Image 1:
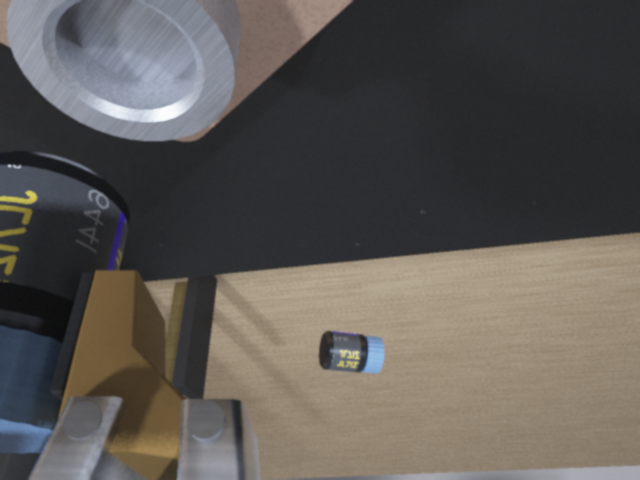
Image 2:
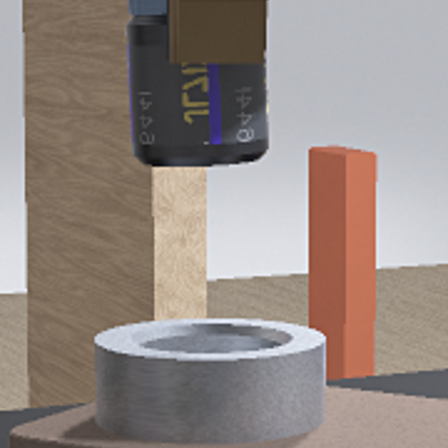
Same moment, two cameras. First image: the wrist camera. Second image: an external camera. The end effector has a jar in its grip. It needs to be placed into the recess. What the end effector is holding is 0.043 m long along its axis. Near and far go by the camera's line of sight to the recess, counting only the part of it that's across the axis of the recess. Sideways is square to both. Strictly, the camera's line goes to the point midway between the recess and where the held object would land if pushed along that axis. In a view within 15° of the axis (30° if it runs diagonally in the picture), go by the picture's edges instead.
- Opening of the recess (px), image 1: x=126, y=64
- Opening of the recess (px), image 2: x=210, y=337
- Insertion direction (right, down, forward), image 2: [-0.01, 0.99, 0.13]
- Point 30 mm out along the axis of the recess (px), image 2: x=210, y=194
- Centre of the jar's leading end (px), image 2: x=201, y=160
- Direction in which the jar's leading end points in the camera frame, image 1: [0.01, -0.85, 0.52]
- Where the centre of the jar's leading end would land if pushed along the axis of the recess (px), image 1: x=96, y=66
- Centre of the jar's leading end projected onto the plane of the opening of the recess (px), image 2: x=201, y=332
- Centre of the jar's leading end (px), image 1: x=52, y=194
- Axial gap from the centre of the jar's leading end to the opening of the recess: 36 mm

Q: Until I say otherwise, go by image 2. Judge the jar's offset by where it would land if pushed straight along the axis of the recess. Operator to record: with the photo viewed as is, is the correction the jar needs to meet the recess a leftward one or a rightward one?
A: Rightward

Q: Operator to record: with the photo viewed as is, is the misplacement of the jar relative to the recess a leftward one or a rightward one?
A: Leftward

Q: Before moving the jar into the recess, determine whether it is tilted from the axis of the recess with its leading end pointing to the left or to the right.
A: Right

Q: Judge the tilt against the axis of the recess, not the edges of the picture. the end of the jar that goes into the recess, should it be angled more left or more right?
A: left
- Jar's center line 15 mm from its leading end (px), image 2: x=197, y=88

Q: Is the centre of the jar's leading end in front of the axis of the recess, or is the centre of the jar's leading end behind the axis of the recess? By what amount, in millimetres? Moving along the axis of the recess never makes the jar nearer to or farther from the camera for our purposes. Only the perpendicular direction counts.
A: Behind, 6 mm

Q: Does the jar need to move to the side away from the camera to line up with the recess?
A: No
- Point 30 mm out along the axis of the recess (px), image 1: x=94, y=167
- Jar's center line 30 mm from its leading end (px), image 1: x=1, y=350
